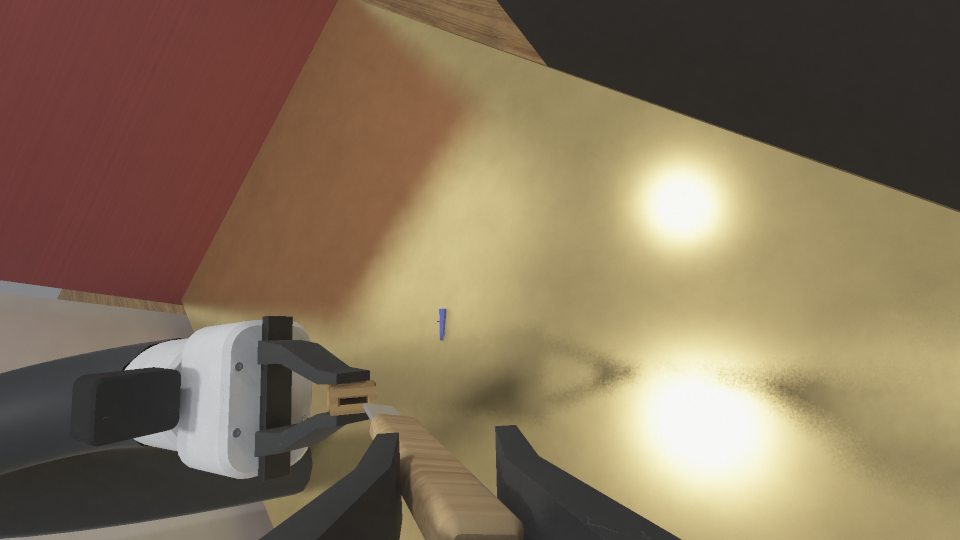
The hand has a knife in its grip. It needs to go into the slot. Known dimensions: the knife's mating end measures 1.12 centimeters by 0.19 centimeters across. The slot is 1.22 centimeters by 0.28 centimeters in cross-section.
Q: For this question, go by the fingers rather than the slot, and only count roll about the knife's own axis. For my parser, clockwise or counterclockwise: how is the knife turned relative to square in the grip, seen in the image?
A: clockwise
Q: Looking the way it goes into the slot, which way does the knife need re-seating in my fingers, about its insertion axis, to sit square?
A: Counterclockwise
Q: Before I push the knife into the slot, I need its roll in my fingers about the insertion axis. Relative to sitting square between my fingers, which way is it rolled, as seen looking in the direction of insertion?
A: Clockwise
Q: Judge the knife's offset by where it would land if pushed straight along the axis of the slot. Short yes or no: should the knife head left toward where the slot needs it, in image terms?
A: Yes
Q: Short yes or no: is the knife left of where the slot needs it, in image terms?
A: No
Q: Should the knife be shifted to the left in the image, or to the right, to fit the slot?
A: It should be shifted to the left.
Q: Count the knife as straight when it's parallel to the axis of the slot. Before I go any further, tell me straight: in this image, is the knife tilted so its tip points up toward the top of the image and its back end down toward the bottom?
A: Yes
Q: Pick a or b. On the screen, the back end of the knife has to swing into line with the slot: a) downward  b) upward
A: b
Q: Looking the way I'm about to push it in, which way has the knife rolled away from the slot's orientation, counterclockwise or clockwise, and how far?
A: Clockwise, 12°.
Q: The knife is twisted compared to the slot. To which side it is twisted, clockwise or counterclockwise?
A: Clockwise
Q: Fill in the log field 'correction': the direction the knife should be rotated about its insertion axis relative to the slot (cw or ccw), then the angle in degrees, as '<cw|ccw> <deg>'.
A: ccw 12
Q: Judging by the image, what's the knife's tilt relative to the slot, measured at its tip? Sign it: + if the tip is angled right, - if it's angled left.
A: -4°
